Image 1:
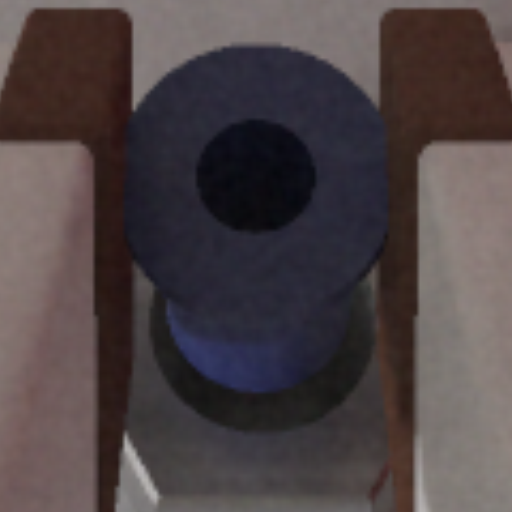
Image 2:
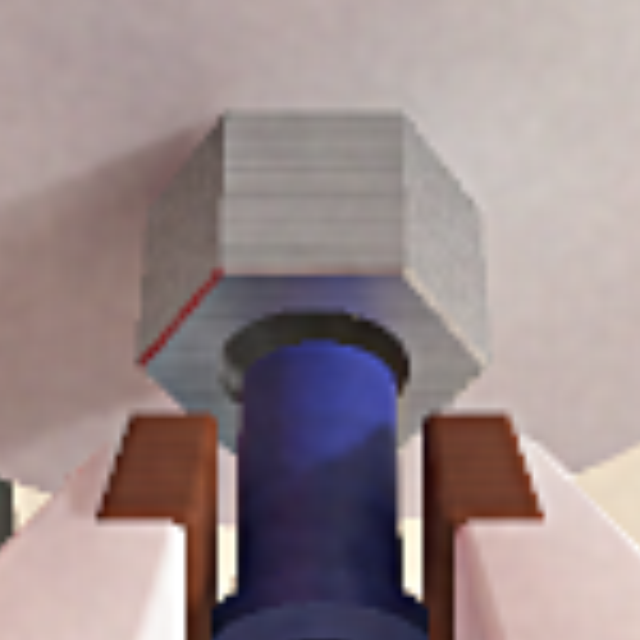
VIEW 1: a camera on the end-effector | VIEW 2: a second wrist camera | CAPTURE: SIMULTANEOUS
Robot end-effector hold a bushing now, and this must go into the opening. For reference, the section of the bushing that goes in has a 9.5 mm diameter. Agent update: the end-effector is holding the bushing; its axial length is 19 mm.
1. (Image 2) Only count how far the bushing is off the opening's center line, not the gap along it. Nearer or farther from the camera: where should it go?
nearer
